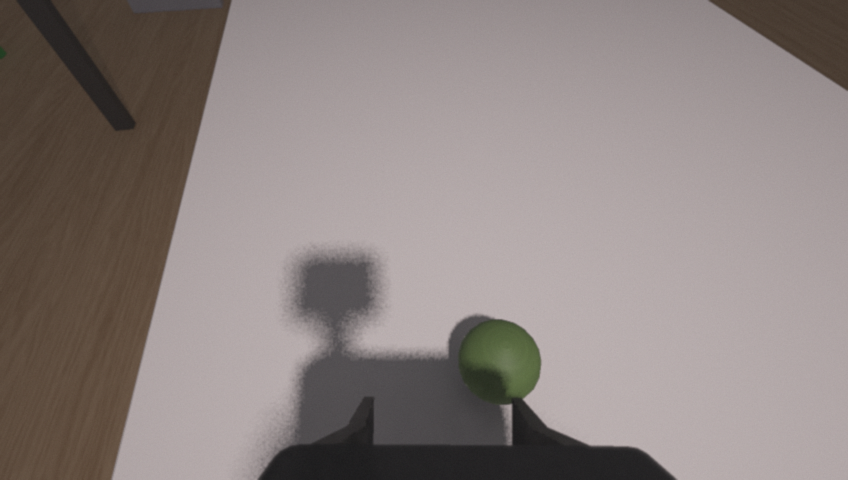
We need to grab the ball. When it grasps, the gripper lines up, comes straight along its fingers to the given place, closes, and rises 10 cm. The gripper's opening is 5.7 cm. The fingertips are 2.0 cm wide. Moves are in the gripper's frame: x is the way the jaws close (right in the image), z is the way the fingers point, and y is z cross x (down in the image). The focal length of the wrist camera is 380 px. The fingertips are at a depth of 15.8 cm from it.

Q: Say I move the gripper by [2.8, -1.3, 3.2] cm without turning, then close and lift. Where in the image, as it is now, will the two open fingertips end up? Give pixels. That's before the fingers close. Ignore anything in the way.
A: [437, 366] and [551, 366]

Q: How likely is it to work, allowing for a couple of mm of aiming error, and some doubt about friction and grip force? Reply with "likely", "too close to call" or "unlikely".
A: likely

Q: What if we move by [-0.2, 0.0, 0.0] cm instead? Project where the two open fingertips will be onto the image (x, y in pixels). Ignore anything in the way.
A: [368, 420] and [506, 421]

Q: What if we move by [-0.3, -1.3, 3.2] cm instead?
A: [375, 366] and [489, 367]
